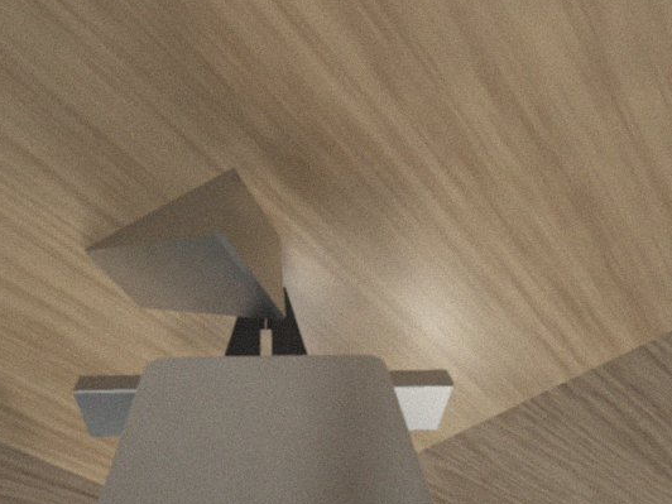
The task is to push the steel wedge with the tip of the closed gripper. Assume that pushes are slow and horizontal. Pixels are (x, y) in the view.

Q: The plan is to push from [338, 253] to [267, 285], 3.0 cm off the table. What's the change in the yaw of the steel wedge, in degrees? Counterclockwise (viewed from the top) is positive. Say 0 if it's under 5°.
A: -16
